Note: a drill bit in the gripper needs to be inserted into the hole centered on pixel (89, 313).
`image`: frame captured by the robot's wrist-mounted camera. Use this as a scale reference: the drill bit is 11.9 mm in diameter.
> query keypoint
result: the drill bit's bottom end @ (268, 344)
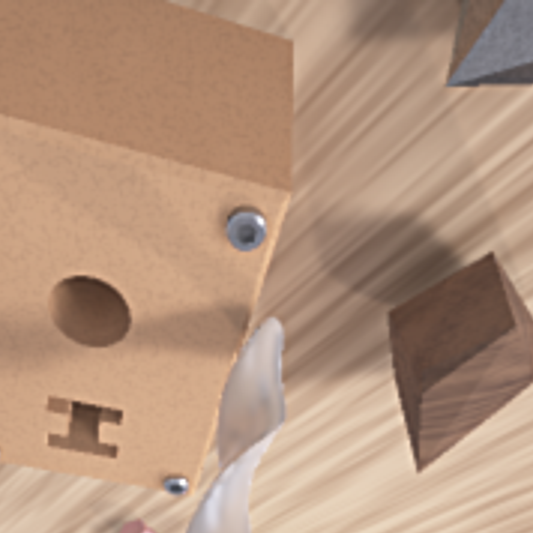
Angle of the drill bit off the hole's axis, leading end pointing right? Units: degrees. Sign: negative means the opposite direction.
9

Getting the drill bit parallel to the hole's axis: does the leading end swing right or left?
Left

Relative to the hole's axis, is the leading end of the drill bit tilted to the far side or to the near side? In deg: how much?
2° to the near side

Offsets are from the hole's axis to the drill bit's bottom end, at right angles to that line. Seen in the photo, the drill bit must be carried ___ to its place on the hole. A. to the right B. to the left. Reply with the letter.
B

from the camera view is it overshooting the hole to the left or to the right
to the right
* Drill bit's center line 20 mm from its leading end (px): (247, 434)
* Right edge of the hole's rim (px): (131, 319)
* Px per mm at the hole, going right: 5.6
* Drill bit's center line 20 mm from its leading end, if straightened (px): (266, 435)
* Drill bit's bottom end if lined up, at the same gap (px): (87, 328)
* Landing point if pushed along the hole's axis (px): (269, 330)
